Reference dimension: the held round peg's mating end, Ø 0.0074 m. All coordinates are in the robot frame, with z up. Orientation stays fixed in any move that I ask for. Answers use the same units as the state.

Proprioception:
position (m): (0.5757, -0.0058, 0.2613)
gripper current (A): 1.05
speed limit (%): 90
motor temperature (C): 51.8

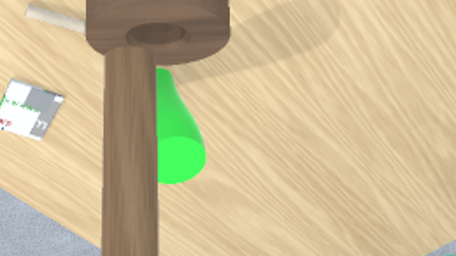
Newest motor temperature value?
51.8 C
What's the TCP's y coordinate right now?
-0.0058 m
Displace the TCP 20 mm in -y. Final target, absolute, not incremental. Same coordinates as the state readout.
(0.5757, -0.0258, 0.2613)
